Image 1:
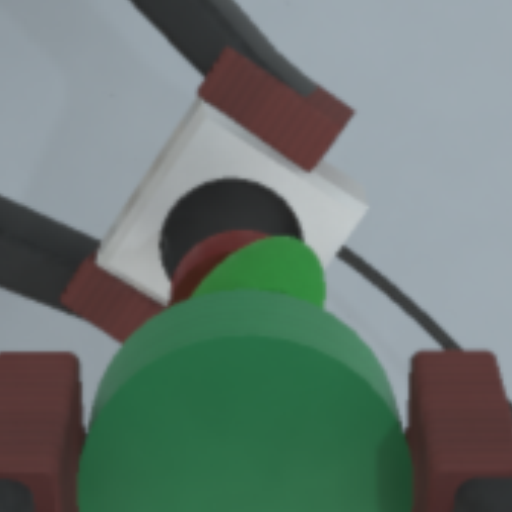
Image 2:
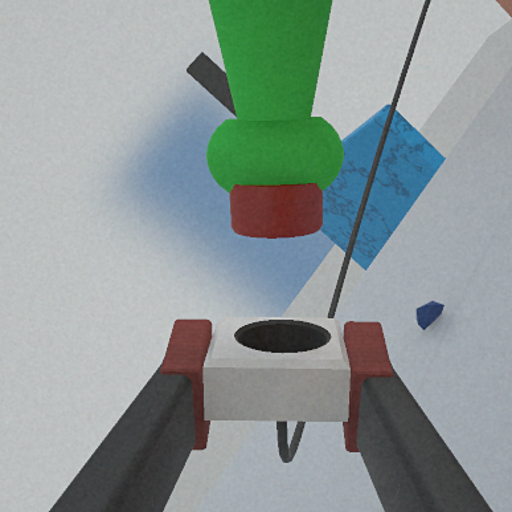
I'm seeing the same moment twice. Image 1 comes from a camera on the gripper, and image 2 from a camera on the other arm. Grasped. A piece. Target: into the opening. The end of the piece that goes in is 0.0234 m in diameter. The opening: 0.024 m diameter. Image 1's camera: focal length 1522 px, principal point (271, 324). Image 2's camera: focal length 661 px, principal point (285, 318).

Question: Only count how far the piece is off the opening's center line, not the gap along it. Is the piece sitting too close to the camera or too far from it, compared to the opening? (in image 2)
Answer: Too far

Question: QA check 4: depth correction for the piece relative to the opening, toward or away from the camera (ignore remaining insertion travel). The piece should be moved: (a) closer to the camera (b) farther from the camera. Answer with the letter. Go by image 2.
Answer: a

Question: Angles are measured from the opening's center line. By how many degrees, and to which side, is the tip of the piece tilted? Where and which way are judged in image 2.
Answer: 2° to the right

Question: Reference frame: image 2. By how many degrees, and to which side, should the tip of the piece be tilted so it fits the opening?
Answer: 2° to the left

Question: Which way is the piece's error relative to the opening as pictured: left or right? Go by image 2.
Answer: Left

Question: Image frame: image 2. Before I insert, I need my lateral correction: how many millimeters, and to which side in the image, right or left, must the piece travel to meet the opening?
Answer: 1.8 mm, right
